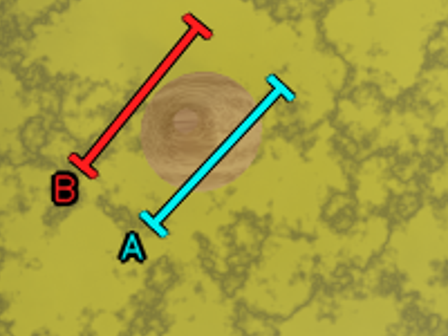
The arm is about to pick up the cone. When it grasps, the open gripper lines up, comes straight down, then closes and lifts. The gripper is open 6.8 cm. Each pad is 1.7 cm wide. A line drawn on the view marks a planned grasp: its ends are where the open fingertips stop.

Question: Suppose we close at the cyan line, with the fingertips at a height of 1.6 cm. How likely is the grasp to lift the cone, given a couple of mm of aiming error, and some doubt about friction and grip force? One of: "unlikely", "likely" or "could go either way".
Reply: unlikely
